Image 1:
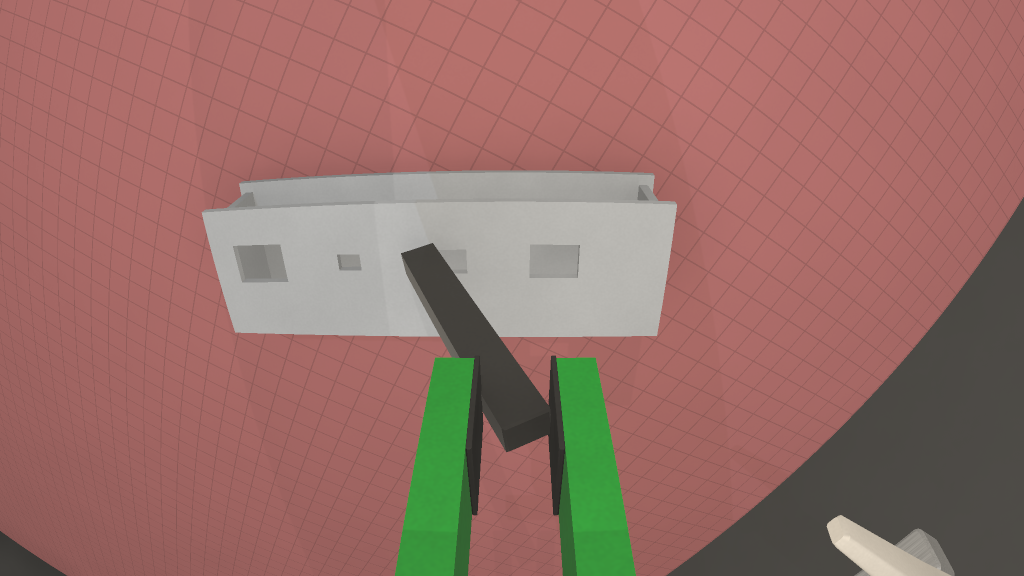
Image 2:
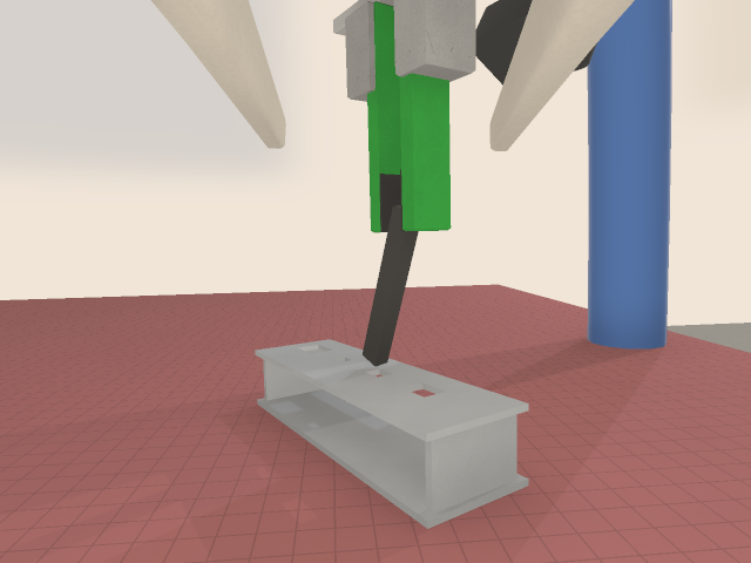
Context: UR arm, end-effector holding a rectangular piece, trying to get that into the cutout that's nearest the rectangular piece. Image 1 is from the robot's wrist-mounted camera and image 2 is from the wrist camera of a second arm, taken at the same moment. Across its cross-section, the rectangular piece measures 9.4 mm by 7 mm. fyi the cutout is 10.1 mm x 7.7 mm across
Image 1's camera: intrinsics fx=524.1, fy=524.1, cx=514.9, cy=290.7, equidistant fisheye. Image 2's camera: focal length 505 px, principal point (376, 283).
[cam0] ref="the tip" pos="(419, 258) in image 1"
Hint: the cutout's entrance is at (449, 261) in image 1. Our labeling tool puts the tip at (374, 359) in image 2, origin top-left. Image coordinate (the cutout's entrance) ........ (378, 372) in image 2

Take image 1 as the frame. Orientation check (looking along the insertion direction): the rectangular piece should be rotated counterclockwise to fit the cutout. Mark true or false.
False
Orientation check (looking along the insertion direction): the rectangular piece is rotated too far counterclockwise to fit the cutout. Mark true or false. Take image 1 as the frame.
True
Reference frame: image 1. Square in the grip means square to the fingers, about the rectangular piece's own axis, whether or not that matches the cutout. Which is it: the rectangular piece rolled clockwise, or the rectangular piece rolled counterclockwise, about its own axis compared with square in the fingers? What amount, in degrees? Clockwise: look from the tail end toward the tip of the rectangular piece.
Counterclockwise, 7°
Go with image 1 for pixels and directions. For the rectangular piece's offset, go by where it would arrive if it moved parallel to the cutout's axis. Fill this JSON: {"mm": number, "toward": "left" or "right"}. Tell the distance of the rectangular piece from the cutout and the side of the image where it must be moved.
{"mm": 8.6, "toward": "right"}
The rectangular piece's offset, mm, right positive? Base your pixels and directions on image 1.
-8.6 mm
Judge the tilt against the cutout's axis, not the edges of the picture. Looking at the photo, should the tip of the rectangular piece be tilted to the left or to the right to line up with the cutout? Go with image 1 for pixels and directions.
To the right.
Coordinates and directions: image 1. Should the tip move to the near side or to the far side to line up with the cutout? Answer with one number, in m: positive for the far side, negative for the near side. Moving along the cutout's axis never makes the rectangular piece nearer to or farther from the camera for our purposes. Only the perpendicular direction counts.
+0.0004
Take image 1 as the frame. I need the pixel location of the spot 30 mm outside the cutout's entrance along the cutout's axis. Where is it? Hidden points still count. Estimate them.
(435, 319)
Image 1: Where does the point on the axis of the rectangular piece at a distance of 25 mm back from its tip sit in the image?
(446, 303)
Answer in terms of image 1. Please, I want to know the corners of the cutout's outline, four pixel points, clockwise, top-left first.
(431, 249), (466, 249), (467, 273), (433, 273)
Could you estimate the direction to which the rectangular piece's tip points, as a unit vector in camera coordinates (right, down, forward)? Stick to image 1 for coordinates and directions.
[-0.42, -0.49, 0.77]
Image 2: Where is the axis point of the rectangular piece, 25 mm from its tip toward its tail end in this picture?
(385, 311)
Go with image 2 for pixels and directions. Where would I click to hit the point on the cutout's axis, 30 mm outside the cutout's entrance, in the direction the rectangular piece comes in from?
(377, 303)
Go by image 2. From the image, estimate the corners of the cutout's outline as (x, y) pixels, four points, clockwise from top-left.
(364, 371), (379, 369), (393, 373), (377, 376)
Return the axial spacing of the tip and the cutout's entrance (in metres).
0.0038 m
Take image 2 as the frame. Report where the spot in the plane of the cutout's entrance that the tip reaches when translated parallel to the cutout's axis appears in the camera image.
(374, 367)
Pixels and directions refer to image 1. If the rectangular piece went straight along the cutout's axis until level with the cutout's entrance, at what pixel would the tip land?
(421, 252)
